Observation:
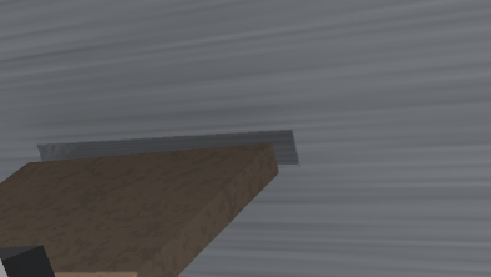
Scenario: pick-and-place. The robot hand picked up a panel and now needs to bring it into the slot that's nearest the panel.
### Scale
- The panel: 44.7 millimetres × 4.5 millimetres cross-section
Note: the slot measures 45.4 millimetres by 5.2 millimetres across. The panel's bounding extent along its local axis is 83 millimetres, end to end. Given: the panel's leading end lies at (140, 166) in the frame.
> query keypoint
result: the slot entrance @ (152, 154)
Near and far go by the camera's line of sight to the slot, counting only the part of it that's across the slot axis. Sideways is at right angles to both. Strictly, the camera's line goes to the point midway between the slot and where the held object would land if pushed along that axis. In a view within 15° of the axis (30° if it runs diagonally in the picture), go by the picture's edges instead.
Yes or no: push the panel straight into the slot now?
No. Twist the panel 3 deg clockwise, as seen from its back end. Then push it straight in.
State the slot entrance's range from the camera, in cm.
14.9 cm
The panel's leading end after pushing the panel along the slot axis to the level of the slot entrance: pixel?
(152, 154)
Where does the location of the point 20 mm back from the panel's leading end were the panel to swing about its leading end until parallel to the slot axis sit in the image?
(70, 230)
